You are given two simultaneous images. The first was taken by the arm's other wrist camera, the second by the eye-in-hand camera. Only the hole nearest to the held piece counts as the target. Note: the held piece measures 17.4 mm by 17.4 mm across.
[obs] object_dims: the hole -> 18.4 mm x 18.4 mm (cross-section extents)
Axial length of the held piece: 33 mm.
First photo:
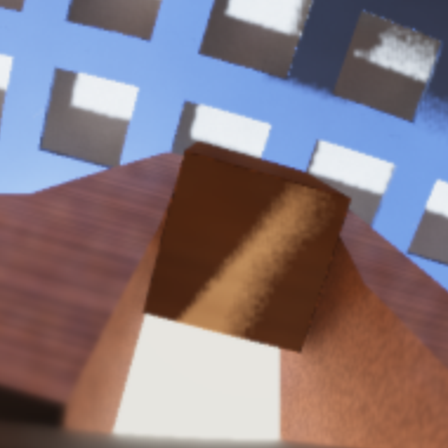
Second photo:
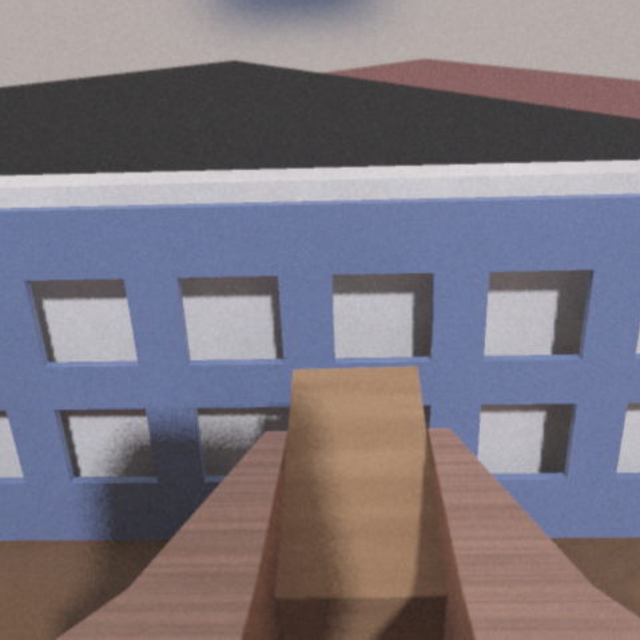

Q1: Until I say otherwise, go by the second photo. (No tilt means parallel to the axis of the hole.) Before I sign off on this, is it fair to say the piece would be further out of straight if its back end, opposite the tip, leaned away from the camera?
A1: Yes

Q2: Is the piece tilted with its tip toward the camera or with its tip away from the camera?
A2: It's tilted 12° with its tip toward the camera.
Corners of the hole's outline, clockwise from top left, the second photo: [331, 274], [434, 272], [432, 361], [335, 363]
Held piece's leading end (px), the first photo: [236, 207]
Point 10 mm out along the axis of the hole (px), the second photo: [385, 346]
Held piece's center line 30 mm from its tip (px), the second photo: [361, 609]
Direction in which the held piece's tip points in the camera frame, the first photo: [-0.07, -0.24, 0.97]
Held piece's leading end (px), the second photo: [356, 410]
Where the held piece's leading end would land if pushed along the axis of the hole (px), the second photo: [355, 320]
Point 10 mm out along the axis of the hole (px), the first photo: [212, 167]
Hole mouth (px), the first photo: [215, 154]
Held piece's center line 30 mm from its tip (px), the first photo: [243, 249]
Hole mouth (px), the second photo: [383, 319]
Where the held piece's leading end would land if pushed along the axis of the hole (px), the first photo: [239, 161]
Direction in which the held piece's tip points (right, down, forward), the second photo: [0.01, -0.58, 0.82]
